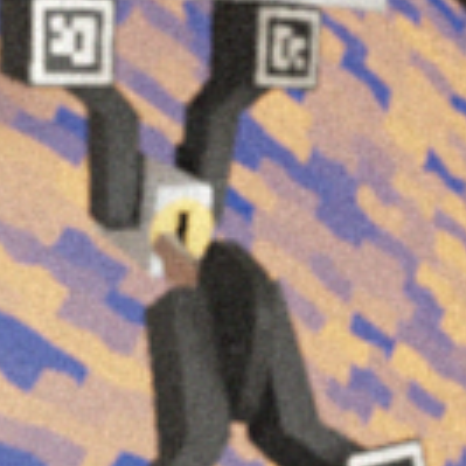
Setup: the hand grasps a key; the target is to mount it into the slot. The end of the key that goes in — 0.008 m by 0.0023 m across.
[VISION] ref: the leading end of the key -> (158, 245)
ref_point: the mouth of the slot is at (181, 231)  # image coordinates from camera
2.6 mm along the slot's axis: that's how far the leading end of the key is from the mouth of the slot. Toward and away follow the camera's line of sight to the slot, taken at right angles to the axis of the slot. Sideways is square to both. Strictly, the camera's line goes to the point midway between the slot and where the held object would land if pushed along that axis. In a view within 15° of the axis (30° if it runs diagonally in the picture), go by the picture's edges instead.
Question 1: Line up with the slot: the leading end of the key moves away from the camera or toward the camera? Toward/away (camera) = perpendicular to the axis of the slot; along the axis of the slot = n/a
Away

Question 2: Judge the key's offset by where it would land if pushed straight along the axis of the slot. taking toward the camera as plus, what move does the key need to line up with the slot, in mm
-4.7 mm
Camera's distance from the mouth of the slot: 17.0 cm

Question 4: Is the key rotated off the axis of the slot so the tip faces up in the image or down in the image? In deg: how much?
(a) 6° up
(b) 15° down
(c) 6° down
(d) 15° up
a
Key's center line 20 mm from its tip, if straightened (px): (210, 283)
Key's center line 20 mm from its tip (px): (192, 285)
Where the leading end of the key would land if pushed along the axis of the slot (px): (152, 241)
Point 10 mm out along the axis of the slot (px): (207, 248)

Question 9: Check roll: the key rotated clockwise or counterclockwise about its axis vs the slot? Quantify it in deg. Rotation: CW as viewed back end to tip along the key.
0°

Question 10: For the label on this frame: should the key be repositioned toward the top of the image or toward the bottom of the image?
Top

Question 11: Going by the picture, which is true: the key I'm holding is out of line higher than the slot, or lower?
lower

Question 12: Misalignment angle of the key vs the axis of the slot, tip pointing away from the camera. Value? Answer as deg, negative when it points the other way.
8
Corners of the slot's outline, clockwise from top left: (177, 210), (190, 210), (185, 252), (172, 253)
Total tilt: 10°
